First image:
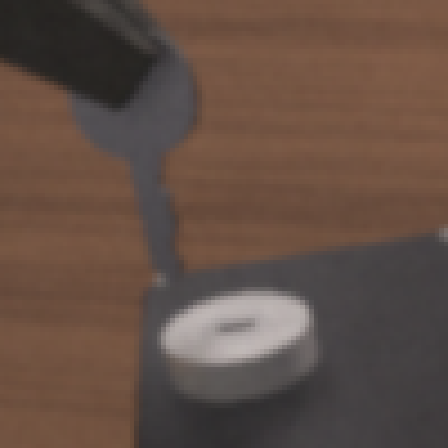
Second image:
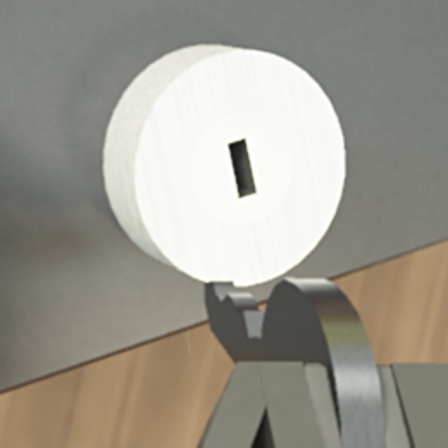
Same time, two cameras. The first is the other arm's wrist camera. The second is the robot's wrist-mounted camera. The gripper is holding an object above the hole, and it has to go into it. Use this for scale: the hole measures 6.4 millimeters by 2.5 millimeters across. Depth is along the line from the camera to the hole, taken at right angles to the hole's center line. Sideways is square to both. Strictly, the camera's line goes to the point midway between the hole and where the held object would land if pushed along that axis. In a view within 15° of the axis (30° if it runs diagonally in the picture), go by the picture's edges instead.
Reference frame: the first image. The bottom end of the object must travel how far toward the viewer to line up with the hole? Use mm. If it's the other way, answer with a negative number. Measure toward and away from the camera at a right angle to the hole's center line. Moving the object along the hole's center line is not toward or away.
10
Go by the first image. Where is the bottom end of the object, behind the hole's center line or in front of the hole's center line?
Behind
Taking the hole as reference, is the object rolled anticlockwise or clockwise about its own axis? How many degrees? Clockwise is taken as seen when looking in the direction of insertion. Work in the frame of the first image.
Clockwise, 13 degrees
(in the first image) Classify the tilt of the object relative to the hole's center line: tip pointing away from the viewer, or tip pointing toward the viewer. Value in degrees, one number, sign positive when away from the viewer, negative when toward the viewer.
-16
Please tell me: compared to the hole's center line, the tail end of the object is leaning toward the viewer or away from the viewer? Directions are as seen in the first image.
Away
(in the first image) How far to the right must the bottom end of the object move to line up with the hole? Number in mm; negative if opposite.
9
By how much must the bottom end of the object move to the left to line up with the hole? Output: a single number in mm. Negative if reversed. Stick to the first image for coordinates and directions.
-9
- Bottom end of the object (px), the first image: [173, 280]
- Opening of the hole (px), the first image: [236, 326]
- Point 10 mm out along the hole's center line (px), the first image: [224, 275]
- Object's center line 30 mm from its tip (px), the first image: [137, 109]
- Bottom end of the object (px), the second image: [214, 291]
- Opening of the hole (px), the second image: [241, 168]
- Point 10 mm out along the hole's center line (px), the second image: [294, 184]
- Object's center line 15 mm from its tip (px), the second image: [255, 342]
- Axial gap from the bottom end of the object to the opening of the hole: 6 mm
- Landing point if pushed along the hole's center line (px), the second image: [184, 276]
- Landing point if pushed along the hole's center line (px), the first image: [181, 312]
